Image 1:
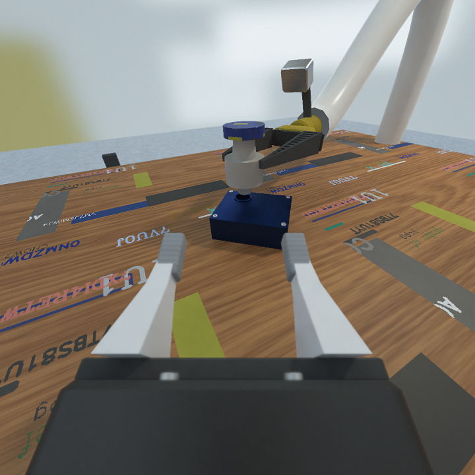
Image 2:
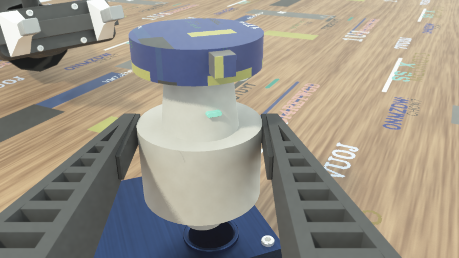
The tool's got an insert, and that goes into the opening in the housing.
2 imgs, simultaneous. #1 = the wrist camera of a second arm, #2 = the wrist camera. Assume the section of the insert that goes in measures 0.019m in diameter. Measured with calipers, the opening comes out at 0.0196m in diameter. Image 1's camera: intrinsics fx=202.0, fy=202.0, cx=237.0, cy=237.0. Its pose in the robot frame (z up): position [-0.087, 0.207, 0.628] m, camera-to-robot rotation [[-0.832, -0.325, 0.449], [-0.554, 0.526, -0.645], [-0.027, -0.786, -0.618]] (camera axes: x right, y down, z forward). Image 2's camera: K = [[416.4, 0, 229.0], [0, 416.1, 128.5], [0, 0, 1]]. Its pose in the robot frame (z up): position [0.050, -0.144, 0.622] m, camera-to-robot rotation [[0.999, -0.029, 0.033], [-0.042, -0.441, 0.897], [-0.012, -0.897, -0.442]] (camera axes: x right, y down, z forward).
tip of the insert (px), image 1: (244, 192)
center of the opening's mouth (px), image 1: (242, 196)
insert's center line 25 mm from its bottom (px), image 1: (244, 173)
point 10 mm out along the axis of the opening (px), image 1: (242, 189)
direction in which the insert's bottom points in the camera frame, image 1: [0.04, 0.79, 0.61]
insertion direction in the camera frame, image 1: [0.03, 0.79, 0.62]
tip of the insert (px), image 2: (203, 217)
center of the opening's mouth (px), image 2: (211, 231)
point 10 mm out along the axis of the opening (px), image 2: (210, 212)
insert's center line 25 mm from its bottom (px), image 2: (201, 166)
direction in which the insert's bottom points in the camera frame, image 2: [0.00, 0.90, 0.44]
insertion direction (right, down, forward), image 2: [0.01, 0.90, 0.44]
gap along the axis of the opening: 7.5 mm
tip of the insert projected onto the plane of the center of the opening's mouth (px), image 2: (204, 231)
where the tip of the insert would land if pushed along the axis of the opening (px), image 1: (244, 197)
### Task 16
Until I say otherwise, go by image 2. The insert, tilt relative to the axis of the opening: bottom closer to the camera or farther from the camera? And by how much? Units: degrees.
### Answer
0°
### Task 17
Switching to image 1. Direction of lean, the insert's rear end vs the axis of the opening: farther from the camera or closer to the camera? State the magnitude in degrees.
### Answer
0°
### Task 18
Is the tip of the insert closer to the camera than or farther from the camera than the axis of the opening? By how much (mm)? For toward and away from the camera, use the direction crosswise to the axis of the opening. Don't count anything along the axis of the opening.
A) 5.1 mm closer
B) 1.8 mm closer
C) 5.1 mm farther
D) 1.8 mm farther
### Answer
B
